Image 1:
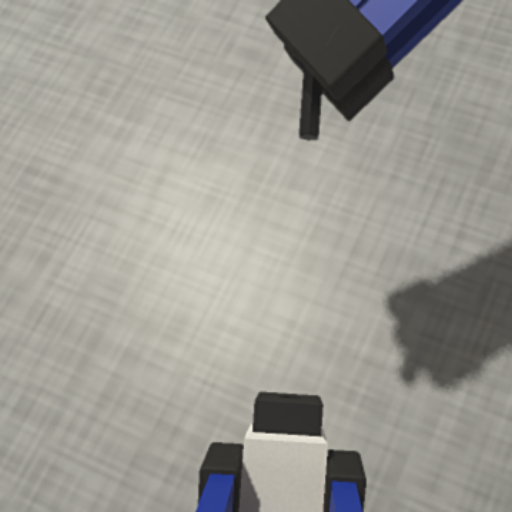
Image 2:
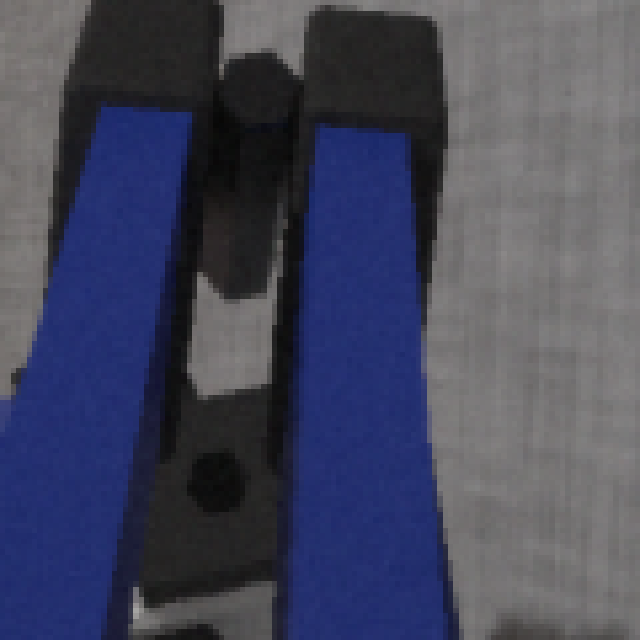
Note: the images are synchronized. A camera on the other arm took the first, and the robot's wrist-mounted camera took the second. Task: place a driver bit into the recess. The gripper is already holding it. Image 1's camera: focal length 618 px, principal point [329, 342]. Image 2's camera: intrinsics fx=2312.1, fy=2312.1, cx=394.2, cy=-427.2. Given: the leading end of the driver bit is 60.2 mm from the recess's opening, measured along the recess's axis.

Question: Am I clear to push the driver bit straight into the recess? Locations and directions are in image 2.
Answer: Yes. It's lined up and straight, so slide it straight in.
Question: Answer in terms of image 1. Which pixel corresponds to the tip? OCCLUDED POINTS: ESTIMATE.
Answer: [308, 137]
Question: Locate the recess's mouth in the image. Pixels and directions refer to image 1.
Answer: [289, 396]
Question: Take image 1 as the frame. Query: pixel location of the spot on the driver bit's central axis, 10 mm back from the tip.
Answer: [311, 94]
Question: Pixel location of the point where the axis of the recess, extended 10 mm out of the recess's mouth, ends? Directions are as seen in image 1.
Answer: [292, 354]
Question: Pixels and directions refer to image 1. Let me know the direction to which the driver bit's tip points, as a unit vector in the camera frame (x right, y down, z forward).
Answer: [-0.07, 1.00, 0.02]
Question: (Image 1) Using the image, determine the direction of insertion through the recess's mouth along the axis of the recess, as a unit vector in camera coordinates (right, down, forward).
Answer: [-0.08, 1.00, 0.02]
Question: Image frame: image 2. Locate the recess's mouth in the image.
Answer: [217, 482]
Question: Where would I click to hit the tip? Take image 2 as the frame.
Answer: [239, 266]
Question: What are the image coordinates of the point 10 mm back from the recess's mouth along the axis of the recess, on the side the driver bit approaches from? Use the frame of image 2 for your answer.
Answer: [220, 453]
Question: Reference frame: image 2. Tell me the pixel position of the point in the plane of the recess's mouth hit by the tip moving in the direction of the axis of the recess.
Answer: [216, 481]
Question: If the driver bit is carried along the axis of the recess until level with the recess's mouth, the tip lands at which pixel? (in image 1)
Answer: [289, 396]
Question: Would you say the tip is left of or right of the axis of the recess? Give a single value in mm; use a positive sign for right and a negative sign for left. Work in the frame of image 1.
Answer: 0.0
